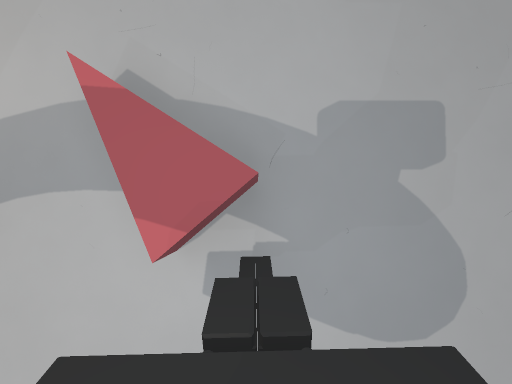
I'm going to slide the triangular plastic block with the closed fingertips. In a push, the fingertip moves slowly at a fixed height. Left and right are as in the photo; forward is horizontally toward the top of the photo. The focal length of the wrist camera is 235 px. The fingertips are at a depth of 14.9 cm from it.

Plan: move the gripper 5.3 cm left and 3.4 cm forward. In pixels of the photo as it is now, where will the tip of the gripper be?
[173, 212]

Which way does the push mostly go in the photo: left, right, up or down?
left

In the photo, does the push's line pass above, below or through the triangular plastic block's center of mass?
Below it

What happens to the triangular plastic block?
It slides, and turns clockwise by about 20° (seen from above).
